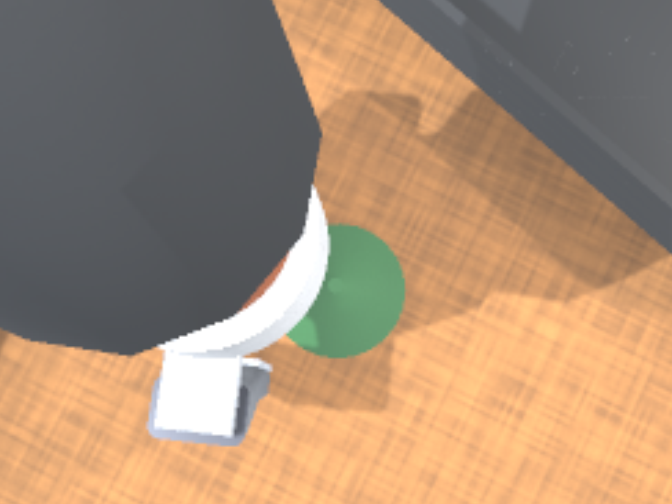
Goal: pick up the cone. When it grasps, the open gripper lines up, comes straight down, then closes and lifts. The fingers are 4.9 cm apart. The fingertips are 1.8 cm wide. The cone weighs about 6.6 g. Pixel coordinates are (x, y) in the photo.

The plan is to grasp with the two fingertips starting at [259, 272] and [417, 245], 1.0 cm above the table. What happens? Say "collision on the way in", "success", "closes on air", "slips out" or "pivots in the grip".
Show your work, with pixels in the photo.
Way in: clear.
The fingers overlap it by 0.5 cm from their tips.
They meet a corner or a slope.
That's too steep for friction to hold.
Answer: slips out
